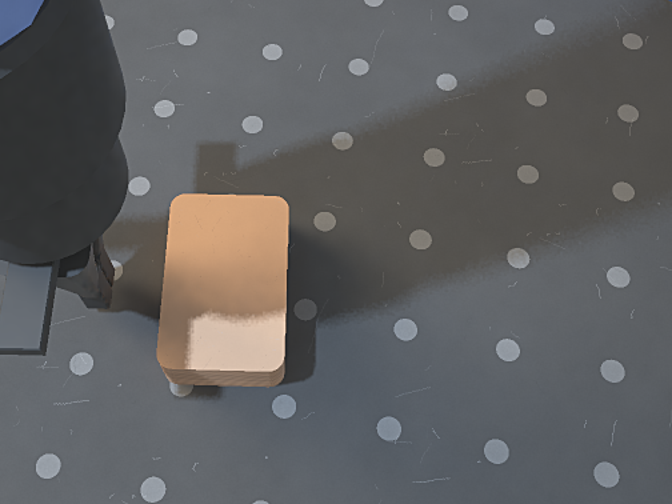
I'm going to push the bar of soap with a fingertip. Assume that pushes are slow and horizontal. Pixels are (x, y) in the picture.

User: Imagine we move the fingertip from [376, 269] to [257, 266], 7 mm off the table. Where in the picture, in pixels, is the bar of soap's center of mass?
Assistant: [227, 289]

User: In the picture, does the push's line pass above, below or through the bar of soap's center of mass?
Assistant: Above it

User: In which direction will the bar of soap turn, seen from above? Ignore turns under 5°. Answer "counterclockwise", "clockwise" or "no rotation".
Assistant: counterclockwise
